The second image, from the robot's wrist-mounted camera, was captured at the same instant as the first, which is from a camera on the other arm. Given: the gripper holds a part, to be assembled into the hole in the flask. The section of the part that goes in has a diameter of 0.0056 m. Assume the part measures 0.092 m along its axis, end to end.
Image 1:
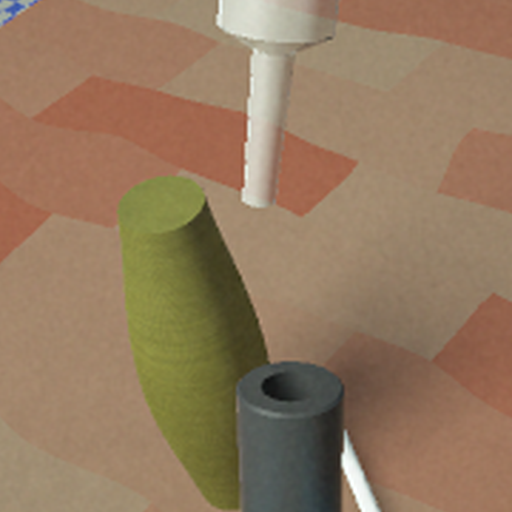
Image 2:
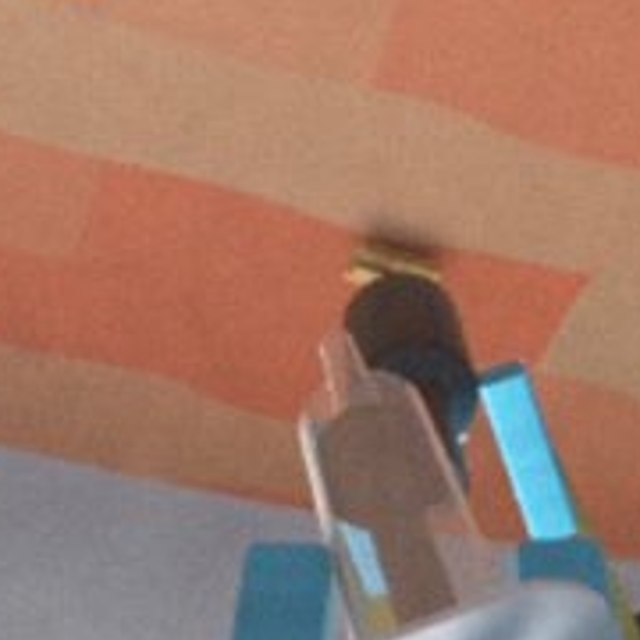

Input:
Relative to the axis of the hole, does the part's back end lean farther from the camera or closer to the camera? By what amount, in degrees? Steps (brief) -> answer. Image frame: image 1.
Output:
If it were straight, the part would be seen about 69° from end-on
It's seen about 68° from end-on
Its back end leans 69 - 68 = 1° closer to the camera, so its tip points farther from the camera
=> 1 degree closer
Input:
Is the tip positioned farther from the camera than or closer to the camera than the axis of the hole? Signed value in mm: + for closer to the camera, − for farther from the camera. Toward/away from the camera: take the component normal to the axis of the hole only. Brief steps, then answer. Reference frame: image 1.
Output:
Image 1: tip at (259, 201), hole at (290, 386)
Image 2: tip at (336, 343), hole at (430, 487)
Let g be the gap along the axis, d the offset away from image 1's camera, and s the offset to the right in image 1
s ≈ -3.5 mm
In image 1 it looks 25.4 mm out along the axis: 0.86 g + 0.51 d + 0.01 s = 25.4
In image 2 it looks -21.7 mm out along the axis: 0.53 g - 0.83 d - 0.15 s = -21.7
Solving: g = 9.9 mm, d = 33.1 mm
=> -33.1
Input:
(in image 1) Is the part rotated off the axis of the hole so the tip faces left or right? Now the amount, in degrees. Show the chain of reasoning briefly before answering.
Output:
Tip at (259, 201)
20 mm back along its center line: (273, 60)
If it were straight, that would be at (257, 59)
The difference has a component of 15.6 px right
At about 7.61 px/mm, that's 15.6 / 7.61 = 2.0 mm
Its back end leans asin(2.0 / 20) = 6° that way, so its tip points left
=> 6 degrees left
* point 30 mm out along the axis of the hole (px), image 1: (288, 132)
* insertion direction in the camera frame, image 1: [-0.01, 0.92, 0.38]
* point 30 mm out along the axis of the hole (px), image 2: (452, 601)
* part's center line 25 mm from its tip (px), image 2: (364, 428)
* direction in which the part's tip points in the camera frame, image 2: [-0.24, -0.22, 0.95]
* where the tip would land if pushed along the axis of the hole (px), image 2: (334, 314)
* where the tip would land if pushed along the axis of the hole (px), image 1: (260, 266)
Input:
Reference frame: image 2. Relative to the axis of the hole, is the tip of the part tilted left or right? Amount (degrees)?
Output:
6 degrees left
